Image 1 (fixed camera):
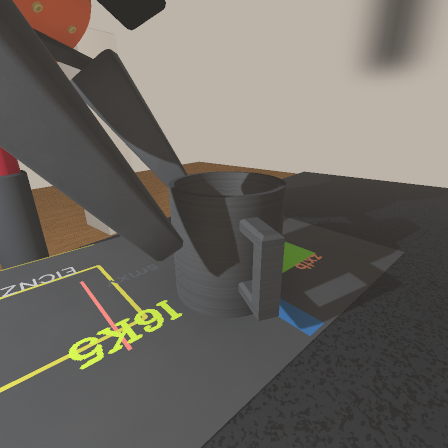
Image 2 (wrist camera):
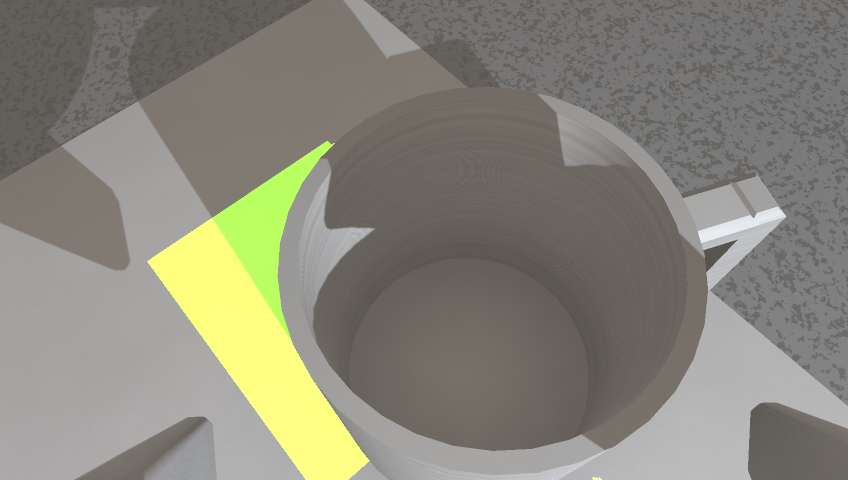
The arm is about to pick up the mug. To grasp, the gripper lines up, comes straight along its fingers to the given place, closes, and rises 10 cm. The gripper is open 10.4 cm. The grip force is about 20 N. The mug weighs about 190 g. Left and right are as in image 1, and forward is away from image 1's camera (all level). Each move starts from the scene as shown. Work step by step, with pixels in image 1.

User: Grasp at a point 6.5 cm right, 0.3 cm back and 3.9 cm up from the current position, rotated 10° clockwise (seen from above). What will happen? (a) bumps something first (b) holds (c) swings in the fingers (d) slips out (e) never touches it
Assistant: Open fingertips: [287, 177] and [277, 152]
Their height above the table: 9.3 cm
Way in: clear.
Between the pads: nothing. They close 1.1 cm short of it.
Answer: e

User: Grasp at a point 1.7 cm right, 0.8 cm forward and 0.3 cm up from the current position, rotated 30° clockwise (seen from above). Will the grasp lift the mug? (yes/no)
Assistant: Open fingertips: [161, 235] and [239, 193]
Their height above the table: 5.7 cm
Way in: clear.
The fingers overlap it by 3.1 cm from their tips.
Width at the pads: 7.2 cm
Once gripped, the pads press on it about 20° from head-on.
Weight: about 190 g
Center of mass: [230, 247]
The pads can hold that.
Answer: yes
